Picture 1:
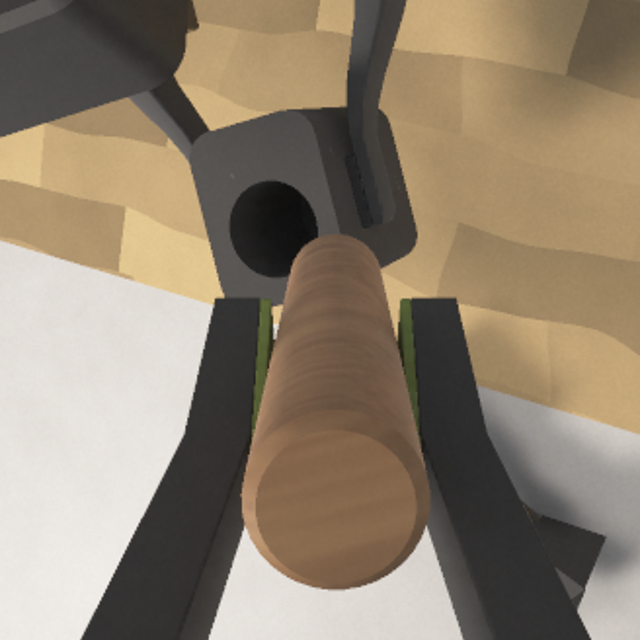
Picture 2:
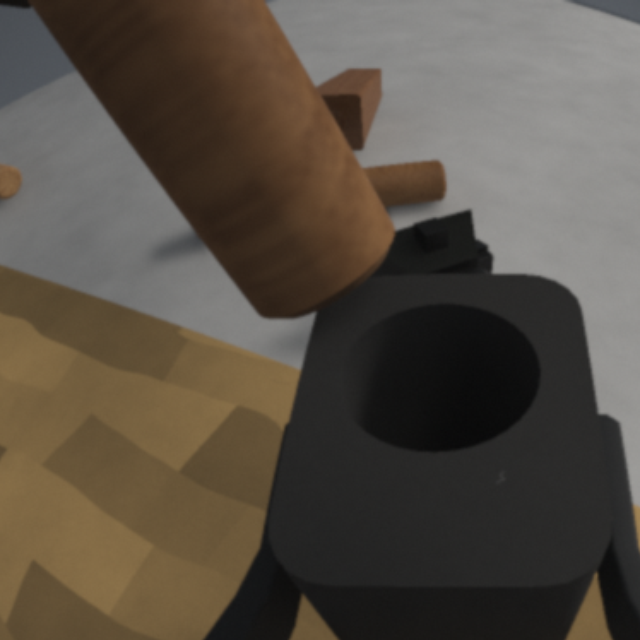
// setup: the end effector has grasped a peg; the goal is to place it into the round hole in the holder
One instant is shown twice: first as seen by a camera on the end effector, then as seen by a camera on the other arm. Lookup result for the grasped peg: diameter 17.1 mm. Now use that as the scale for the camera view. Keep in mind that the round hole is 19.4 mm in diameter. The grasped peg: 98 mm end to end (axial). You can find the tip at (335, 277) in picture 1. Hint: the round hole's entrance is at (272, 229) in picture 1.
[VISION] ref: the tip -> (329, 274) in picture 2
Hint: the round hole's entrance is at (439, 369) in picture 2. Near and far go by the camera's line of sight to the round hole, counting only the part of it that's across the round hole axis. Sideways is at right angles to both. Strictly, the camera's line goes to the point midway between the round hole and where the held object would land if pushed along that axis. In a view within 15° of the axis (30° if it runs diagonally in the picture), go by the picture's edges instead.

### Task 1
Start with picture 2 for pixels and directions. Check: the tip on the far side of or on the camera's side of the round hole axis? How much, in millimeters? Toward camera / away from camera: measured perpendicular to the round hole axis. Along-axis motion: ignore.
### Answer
14.0 mm to the far side
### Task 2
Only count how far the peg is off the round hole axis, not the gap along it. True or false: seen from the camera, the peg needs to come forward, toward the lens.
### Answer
True
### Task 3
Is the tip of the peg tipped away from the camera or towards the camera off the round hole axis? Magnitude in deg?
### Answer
12° towards
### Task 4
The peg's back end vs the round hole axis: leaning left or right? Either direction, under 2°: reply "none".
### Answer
left
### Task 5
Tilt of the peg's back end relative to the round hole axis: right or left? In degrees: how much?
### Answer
19° left
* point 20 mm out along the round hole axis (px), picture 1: (223, 244)
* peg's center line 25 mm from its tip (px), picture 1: (335, 309)
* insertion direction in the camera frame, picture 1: [0.38, -0.10, 0.92]
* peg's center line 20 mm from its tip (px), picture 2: (228, 121)
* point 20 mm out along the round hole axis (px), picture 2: (424, 186)
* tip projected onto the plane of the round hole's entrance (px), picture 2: (334, 297)
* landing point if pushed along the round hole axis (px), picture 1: (342, 274)
